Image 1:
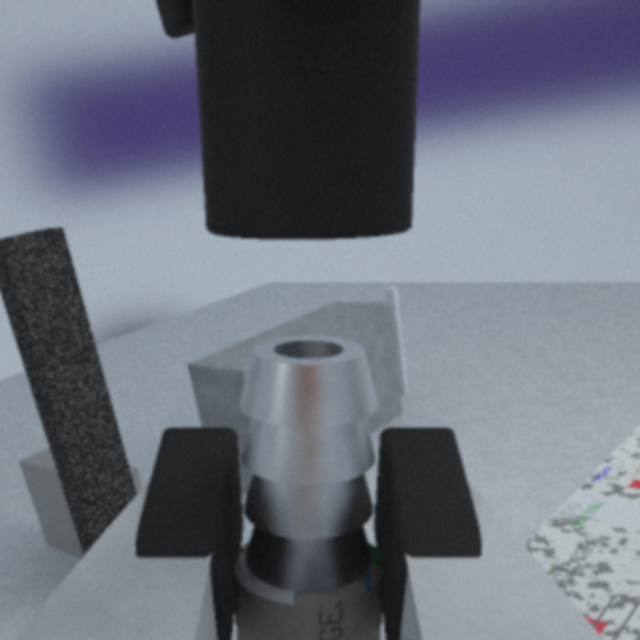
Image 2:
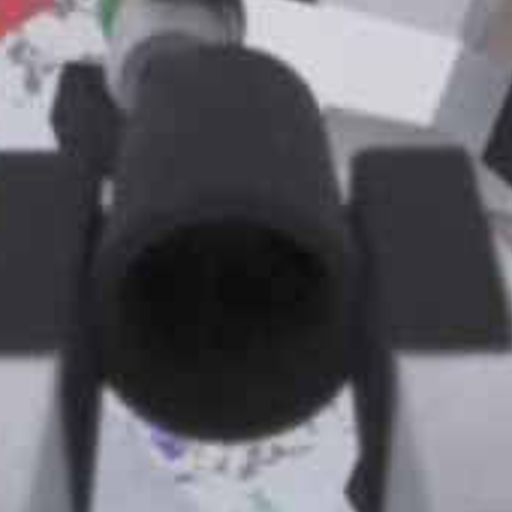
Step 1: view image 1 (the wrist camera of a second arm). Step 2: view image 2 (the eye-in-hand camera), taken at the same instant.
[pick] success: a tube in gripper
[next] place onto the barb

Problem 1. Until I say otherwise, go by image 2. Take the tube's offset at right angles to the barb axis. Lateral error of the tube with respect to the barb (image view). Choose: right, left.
Right
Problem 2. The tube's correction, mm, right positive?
-4 mm
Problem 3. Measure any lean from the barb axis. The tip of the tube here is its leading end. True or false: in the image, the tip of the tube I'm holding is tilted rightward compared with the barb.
True
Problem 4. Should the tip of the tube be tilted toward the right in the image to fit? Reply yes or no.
no
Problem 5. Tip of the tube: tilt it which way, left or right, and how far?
2° to the left
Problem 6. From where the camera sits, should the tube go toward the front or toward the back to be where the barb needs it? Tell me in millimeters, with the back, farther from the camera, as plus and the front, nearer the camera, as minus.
-1 mm
